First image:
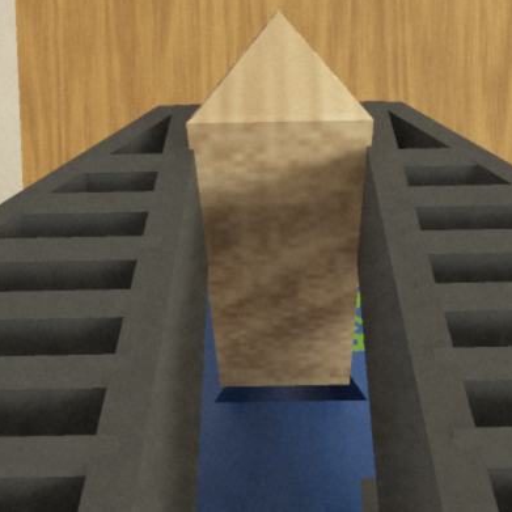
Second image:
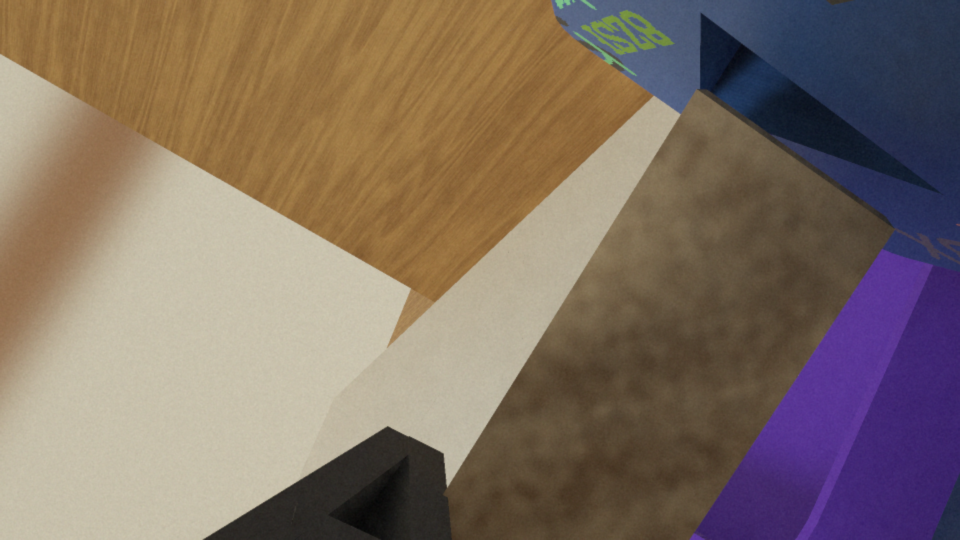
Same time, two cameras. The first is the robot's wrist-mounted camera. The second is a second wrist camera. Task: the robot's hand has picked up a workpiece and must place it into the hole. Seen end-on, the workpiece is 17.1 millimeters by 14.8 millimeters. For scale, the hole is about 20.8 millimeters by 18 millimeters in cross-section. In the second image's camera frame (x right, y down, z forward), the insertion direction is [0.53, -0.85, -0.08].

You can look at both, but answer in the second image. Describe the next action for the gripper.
Move the workpiece 0.9 mm left. Then push it straight in.

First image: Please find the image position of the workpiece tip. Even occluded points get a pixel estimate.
x=284, y=353

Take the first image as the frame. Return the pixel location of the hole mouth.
x=289, y=361

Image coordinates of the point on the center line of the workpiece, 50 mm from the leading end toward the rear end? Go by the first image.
x=279, y=113

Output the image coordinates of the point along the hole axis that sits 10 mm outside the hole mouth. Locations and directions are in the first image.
x=290, y=325

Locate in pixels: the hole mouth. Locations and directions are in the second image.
x=776, y=108

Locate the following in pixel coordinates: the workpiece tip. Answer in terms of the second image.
x=763, y=151

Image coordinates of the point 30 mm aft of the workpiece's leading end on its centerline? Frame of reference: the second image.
x=536, y=506

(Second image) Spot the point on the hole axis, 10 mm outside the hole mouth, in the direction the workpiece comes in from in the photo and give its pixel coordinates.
x=697, y=230

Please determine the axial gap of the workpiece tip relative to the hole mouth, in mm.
3.0 mm

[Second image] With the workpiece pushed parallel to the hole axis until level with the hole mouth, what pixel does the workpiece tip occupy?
x=787, y=114

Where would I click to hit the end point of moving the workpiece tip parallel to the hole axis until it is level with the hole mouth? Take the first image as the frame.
x=284, y=363
